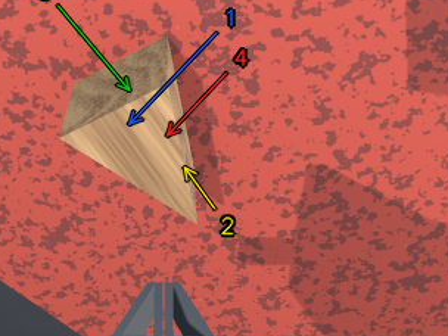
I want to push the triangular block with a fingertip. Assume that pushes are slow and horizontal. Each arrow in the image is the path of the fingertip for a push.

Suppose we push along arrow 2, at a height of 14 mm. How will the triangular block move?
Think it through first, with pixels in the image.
The push goes from (214, 208) to (184, 167).
In the image, it goes mostly up.
The center of mass is at (143, 122). Projected to the push's height, it's at (144, 112).
The push's line passes through the center of mass.
Pushing up, through the center of mass, slides it with almost no turn.
Answer: It slides along with almost no turn.
